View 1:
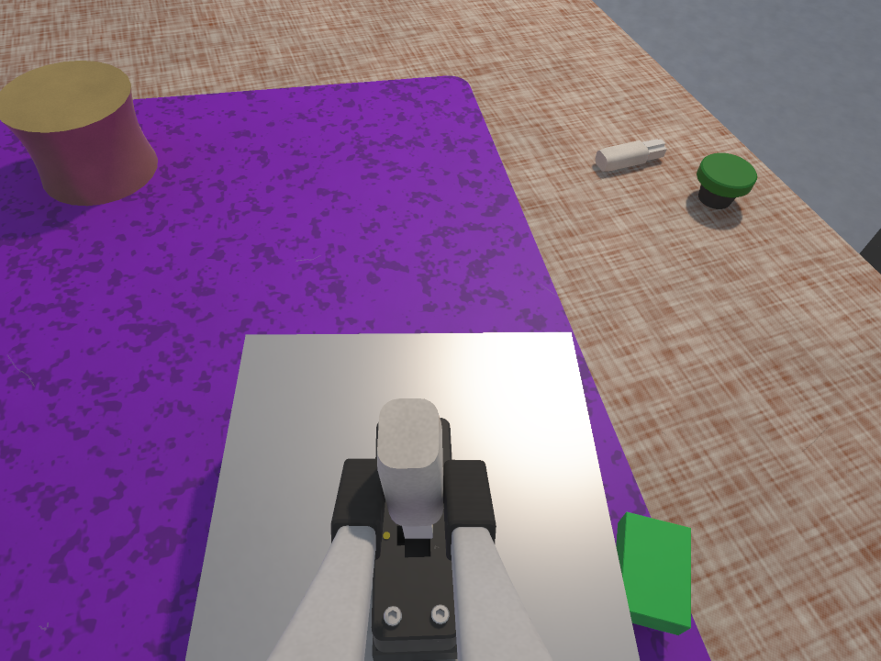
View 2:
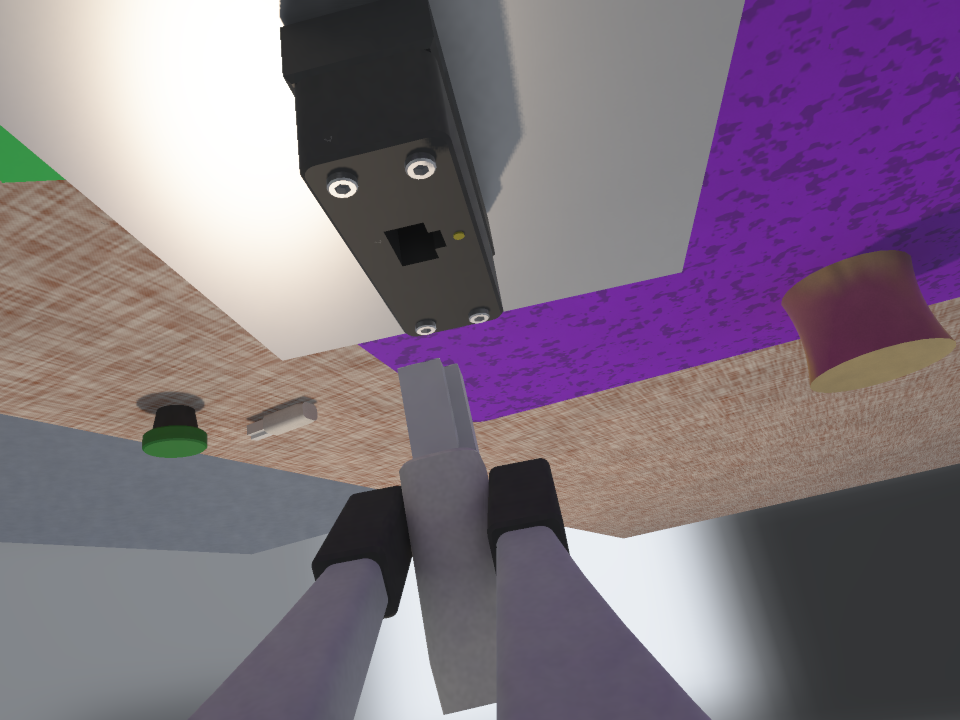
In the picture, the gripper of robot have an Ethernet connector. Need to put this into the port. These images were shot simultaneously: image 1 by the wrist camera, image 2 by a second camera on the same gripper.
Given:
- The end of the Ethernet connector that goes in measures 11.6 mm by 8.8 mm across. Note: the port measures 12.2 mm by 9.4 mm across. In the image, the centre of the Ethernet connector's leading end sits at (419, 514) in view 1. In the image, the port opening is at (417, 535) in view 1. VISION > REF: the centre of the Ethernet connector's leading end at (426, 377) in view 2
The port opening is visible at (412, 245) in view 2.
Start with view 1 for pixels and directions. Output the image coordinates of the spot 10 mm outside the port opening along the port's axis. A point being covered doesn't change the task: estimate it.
(417, 522)

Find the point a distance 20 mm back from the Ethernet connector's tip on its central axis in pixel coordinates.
(415, 485)

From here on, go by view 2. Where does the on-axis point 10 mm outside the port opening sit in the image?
(419, 293)

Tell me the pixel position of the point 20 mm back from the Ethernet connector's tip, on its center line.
(449, 499)

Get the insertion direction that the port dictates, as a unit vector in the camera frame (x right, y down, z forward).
[-0.16, -0.91, 0.39]

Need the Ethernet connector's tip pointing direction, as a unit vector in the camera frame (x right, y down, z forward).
[-0.21, -0.87, 0.44]

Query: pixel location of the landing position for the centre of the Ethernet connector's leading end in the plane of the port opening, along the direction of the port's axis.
(406, 233)

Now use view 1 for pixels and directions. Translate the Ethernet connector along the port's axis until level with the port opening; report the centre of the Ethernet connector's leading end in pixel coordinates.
(417, 550)

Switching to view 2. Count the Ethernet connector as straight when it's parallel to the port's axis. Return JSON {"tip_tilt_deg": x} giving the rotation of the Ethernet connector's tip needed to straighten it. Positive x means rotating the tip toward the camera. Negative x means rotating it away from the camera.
{"tip_tilt_deg": 3.7}

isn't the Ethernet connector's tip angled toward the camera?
no

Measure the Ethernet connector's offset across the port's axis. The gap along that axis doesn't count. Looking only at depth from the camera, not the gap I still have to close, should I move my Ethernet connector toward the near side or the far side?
Toward the far side.

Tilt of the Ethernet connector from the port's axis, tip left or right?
Left

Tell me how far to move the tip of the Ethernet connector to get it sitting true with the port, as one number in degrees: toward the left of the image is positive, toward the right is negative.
-2.6°

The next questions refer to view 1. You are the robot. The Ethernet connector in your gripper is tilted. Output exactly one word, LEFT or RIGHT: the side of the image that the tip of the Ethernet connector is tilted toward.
RIGHT

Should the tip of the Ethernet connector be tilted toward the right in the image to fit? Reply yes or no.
no

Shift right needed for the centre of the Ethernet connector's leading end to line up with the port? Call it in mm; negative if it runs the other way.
-0.3
